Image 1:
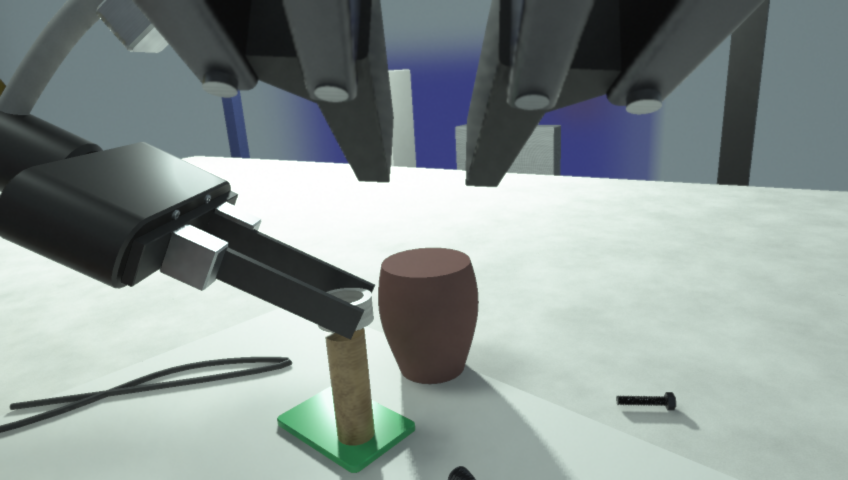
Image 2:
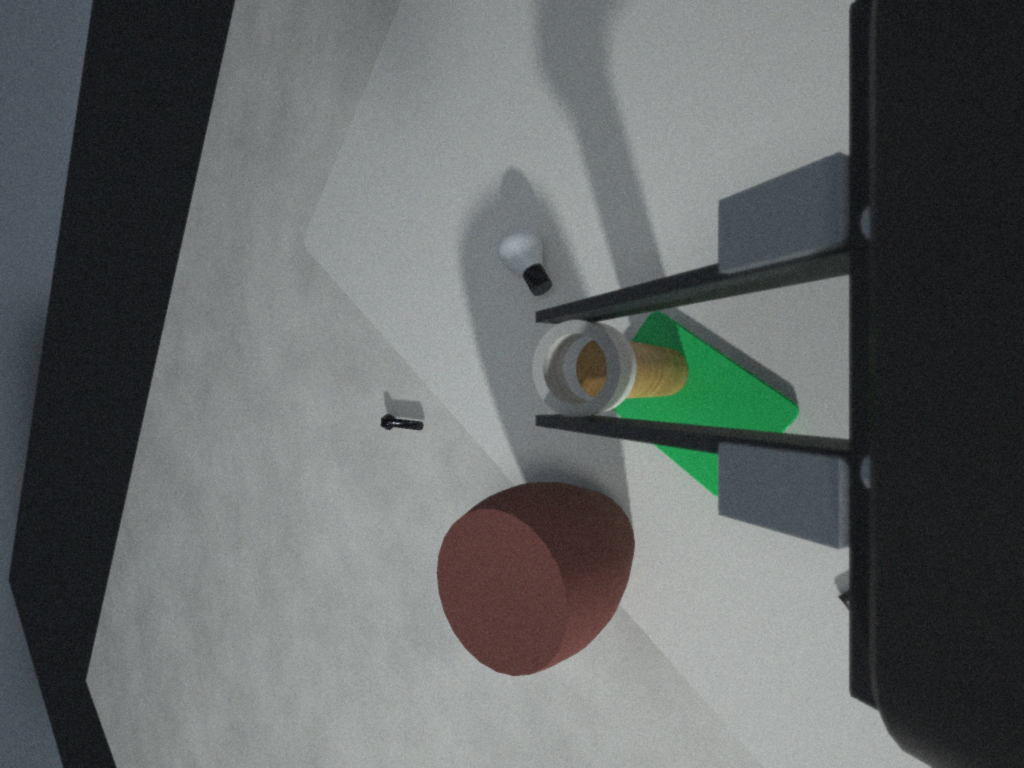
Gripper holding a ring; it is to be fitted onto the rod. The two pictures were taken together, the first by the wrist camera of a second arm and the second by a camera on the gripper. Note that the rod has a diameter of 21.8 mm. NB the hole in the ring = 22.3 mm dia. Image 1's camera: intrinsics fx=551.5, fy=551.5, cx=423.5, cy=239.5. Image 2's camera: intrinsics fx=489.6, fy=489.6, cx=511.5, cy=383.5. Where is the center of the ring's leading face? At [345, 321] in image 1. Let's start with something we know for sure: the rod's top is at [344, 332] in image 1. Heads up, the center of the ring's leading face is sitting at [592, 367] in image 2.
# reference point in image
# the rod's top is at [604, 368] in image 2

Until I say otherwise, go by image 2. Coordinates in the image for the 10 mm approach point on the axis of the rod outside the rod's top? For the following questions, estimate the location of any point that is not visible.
[591, 367]

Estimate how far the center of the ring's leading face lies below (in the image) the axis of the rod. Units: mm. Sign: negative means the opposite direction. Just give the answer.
0

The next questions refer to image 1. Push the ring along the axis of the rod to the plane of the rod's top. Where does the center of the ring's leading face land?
[347, 331]

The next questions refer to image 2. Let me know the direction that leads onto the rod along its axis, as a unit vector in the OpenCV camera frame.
[0.57, 0.00, 0.82]

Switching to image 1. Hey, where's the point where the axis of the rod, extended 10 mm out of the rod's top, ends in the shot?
[342, 315]

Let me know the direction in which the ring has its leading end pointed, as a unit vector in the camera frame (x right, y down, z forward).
[0.07, 0.97, 0.25]

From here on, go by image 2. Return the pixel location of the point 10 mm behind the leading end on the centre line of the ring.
[579, 368]

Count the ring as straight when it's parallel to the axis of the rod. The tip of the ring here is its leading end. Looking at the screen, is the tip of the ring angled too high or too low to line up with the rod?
Too high

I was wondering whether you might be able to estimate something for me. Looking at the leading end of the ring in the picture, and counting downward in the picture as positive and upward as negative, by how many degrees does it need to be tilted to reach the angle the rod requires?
+3°

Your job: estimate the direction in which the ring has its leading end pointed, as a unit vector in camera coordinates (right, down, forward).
[0.56, -0.05, 0.83]

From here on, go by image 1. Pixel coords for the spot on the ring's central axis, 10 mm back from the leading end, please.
[343, 304]

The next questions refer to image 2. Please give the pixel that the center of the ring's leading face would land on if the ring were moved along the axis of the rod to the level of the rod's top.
[600, 368]
